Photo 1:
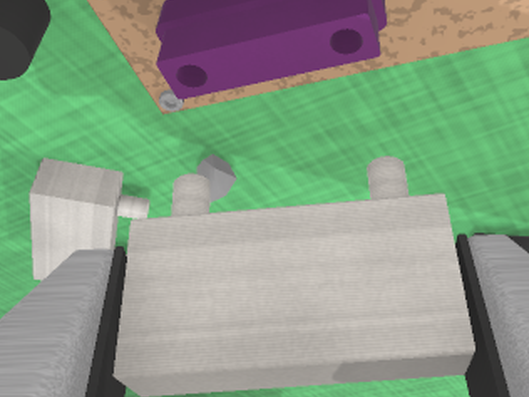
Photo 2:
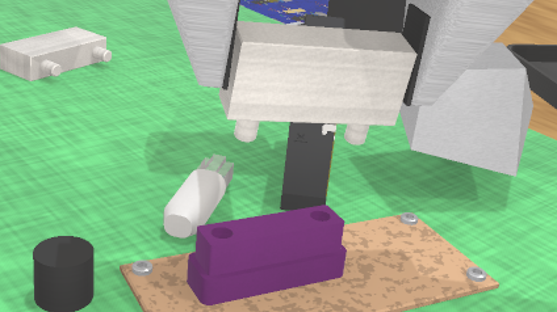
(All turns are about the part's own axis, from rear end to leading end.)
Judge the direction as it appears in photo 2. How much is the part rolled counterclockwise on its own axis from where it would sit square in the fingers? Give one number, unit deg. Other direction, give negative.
5
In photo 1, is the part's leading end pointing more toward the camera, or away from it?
Away
